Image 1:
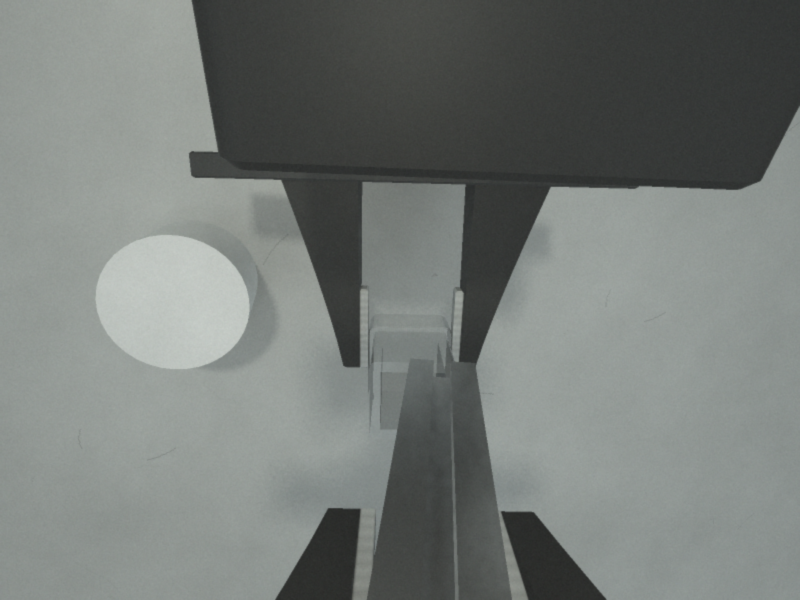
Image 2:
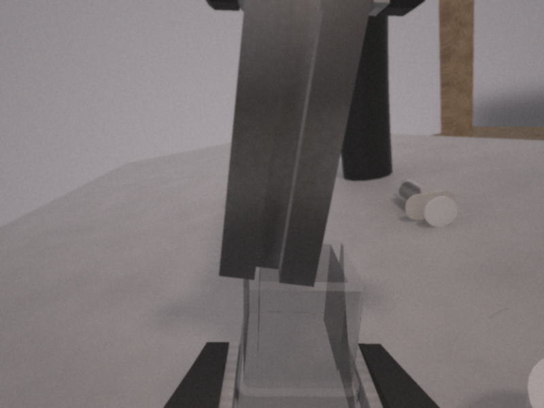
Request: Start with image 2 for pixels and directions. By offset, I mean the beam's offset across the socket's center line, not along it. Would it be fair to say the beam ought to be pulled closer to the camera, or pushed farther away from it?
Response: pushed
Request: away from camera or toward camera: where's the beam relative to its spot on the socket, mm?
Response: toward camera, 5.1 mm
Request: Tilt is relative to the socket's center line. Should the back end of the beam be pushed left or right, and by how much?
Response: Left, 6°
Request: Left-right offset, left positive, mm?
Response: 6.1 mm
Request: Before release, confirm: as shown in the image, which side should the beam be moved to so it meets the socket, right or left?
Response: Right
